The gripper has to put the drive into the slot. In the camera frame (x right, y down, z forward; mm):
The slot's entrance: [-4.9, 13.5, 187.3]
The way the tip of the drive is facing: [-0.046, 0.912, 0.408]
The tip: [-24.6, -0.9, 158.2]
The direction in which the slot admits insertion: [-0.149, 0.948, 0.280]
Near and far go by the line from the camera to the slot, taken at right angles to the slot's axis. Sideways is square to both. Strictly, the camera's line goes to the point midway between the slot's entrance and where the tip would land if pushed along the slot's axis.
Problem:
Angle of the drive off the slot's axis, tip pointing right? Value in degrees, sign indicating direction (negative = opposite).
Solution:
6
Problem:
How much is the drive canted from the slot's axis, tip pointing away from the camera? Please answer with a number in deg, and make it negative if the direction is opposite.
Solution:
8
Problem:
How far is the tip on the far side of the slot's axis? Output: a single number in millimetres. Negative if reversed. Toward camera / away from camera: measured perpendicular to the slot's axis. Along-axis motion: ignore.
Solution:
-22.9
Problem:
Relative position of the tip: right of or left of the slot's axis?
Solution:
Left
